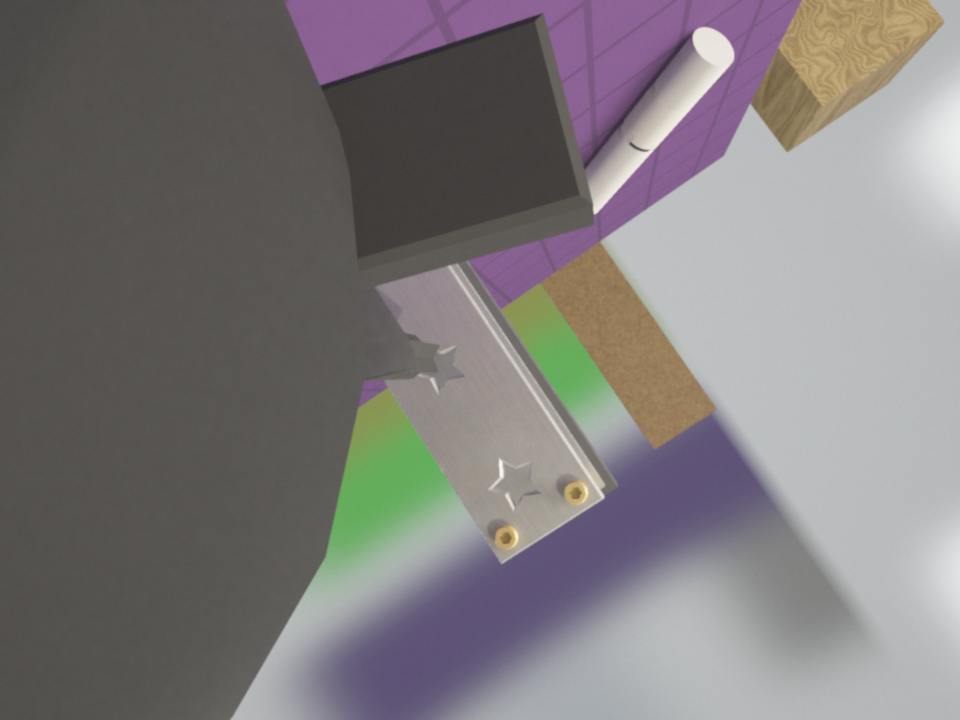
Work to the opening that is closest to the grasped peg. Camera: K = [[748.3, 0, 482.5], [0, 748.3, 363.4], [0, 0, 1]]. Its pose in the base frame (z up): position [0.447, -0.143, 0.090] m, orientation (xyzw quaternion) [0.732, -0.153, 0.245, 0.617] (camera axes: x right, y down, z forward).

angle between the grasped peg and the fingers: 0.5 degrees
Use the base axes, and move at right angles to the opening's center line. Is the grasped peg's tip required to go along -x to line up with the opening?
no
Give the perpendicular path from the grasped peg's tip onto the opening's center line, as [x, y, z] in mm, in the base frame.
[1.1, 0.3, 3.6]
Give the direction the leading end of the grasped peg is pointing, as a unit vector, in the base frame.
[0.29, -0.96, -0.03]
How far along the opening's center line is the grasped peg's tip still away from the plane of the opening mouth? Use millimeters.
Can't tell exactly from nearly end-on: probably 0 to 20 mm. A look from the side would help.
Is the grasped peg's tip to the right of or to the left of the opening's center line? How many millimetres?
left, 2.9 mm
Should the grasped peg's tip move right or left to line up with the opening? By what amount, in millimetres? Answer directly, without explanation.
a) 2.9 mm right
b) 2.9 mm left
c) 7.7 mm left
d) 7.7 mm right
a
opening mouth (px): (439, 367)
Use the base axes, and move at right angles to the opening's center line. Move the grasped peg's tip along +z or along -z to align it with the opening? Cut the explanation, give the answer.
+z
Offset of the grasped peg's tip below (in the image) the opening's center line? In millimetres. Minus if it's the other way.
-2.3
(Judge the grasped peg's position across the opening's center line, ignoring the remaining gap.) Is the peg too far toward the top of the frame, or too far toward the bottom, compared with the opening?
Too far toward the top
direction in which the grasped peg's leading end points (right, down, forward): [0.15, 0.01, 0.99]
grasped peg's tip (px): (421, 357)
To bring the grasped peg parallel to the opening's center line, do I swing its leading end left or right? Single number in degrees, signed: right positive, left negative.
1.2
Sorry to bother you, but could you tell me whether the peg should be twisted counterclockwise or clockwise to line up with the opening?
Counterclockwise
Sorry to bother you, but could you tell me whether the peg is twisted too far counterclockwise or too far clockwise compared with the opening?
Clockwise
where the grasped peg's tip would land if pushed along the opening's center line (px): (429, 358)
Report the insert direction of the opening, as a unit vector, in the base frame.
[0.29, -0.96, 0.00]
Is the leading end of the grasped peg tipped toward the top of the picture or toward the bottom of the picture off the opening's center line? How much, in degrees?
up, 1.1 degrees
